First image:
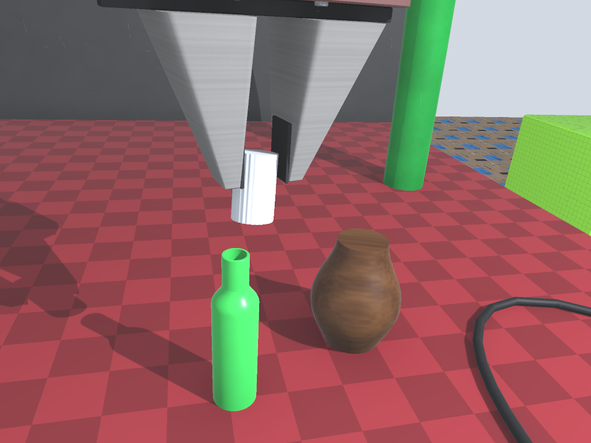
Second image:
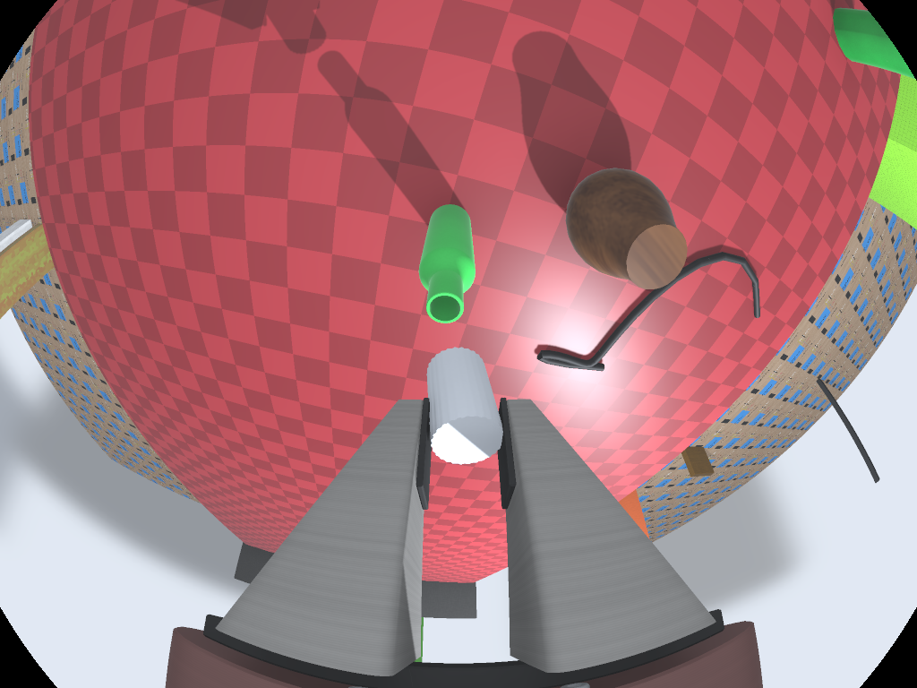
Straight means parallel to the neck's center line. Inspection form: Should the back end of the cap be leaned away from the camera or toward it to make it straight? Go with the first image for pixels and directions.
The back end should be leaned 10° toward the camera.
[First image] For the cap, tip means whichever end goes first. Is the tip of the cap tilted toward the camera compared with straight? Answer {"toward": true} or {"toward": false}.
{"toward": true}
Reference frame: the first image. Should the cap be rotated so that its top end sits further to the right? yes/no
no
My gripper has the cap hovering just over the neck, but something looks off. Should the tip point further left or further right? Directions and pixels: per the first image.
Further right.
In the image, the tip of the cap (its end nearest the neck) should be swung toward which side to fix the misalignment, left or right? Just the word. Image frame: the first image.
right
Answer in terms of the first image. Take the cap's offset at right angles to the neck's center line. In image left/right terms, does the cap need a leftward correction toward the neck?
Yes
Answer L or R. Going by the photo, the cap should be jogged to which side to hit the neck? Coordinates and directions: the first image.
L
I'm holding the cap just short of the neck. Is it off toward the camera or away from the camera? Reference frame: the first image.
It's off toward the camera.
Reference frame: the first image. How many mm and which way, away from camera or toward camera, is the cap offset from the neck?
7 mm toward the camera.
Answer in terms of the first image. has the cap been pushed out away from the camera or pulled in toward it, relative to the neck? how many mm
pulled in toward the camera, 7 mm
